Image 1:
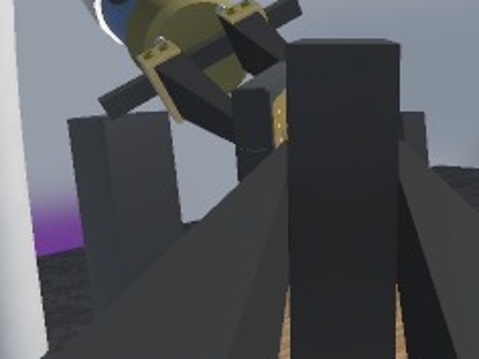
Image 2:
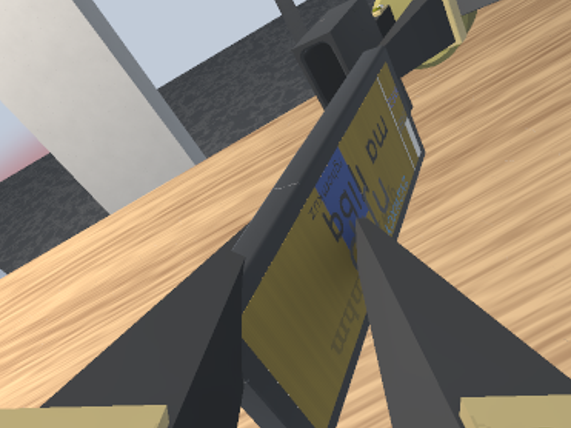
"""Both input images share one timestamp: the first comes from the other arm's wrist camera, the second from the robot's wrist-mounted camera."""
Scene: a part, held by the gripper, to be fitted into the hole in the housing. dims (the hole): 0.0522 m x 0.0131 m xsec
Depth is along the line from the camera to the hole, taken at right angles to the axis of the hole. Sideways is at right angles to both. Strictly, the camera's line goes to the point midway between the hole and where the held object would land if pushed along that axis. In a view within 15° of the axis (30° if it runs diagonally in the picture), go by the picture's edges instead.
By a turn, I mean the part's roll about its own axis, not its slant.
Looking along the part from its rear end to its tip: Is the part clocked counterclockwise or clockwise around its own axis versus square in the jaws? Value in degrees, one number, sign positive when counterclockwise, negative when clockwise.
26.6
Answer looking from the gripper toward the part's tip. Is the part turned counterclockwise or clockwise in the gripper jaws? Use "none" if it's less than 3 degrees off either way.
counterclockwise
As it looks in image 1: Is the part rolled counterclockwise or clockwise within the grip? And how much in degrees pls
clockwise, 26.6 degrees
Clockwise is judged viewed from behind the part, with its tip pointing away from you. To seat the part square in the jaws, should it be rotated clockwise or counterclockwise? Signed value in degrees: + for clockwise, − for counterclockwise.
26.6
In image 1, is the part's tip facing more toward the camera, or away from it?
toward
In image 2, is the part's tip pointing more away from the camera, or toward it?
away
